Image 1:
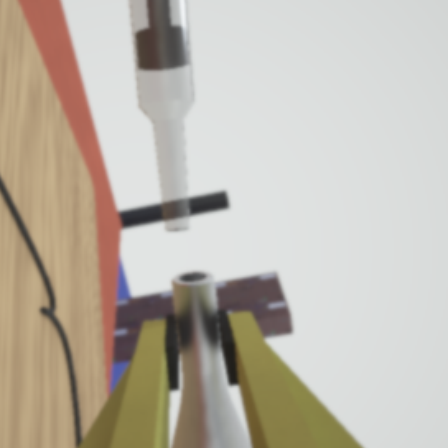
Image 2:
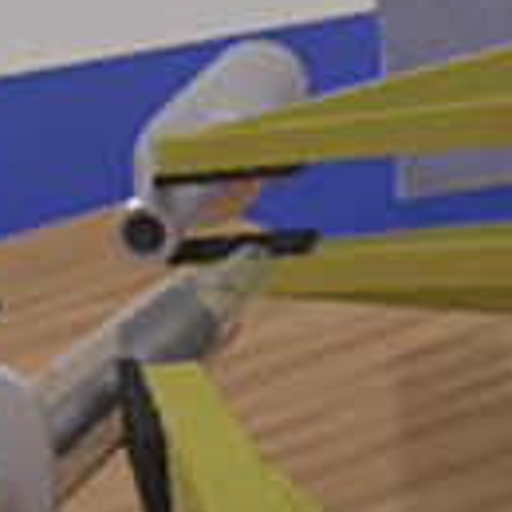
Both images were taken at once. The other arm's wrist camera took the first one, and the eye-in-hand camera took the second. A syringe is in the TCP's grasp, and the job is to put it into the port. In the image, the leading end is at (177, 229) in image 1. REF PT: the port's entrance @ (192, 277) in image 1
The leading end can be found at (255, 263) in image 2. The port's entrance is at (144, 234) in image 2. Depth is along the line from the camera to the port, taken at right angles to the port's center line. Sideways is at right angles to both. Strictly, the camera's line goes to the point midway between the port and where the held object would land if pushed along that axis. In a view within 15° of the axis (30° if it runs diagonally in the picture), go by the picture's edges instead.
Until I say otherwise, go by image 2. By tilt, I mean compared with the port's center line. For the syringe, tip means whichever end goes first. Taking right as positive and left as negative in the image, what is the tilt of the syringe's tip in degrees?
8°
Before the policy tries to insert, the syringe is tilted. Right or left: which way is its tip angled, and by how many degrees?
Right, 8 degrees
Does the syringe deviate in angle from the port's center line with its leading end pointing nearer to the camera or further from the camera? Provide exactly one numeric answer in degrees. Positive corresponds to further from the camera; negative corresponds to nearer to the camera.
-5
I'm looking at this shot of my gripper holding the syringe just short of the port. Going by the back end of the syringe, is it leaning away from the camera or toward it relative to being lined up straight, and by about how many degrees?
Away from the camera, 5°
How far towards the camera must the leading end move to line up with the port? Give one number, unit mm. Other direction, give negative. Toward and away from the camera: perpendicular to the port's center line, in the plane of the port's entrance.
-9.0
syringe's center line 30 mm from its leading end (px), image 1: (163, 66)
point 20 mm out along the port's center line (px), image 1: (182, 188)
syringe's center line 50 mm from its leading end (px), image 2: (111, 384)
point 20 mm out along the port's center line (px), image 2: (115, 271)
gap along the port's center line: 15.4 mm
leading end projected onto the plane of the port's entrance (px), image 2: (267, 234)
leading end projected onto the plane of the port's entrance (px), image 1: (186, 306)
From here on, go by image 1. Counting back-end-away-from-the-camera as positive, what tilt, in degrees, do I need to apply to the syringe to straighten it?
-10 degrees
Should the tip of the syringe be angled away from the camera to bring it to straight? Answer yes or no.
yes
